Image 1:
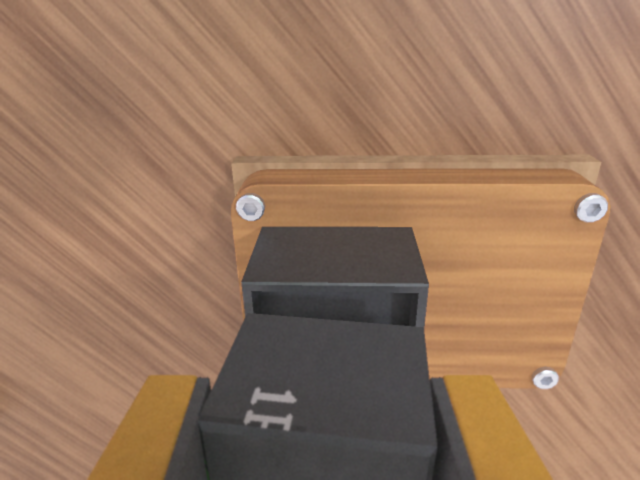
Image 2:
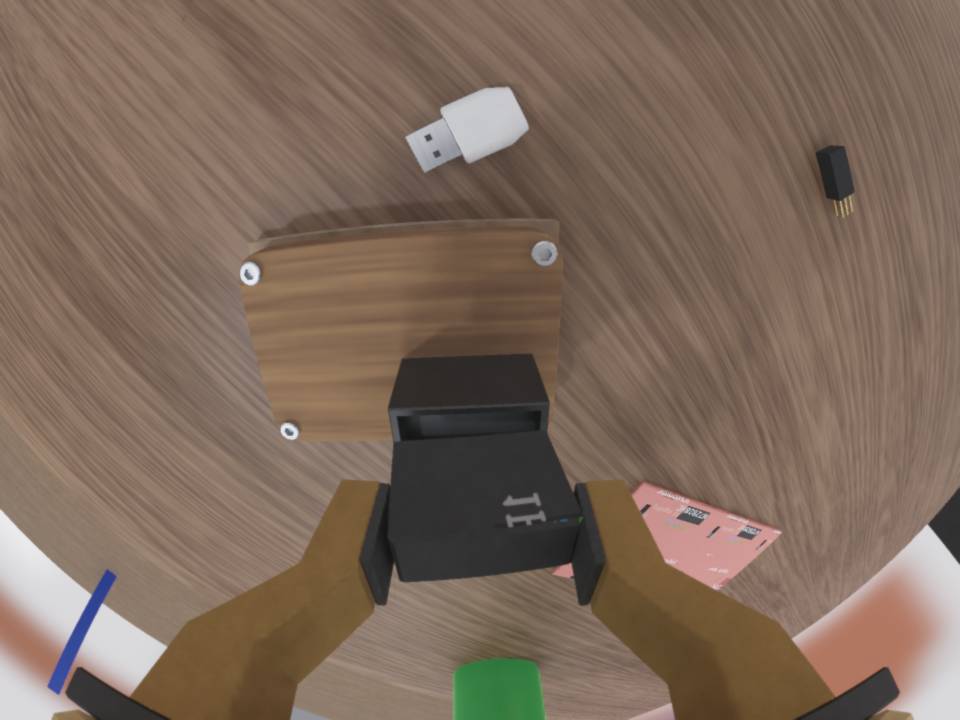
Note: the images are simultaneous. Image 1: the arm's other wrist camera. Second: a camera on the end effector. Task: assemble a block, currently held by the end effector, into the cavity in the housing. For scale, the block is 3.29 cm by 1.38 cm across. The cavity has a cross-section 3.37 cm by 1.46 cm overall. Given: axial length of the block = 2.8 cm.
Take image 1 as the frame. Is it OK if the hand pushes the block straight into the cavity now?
Not yet. Swing the block's back end 5 degrees right, pivoting on its leading end. Then guide it straight in.
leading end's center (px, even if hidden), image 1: (333, 346)
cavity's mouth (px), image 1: (334, 321)
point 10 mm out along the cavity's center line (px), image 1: (333, 353)
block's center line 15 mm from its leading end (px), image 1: (323, 405)
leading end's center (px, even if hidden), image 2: (470, 458)
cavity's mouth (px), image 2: (470, 438)
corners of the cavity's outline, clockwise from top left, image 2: (396, 416), (541, 410), (537, 458), (404, 463)
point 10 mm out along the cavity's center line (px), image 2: (471, 466)
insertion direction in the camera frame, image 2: [-0.05, -0.46, 0.89]
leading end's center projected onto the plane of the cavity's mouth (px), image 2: (470, 438)
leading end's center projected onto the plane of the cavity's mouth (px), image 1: (334, 322)
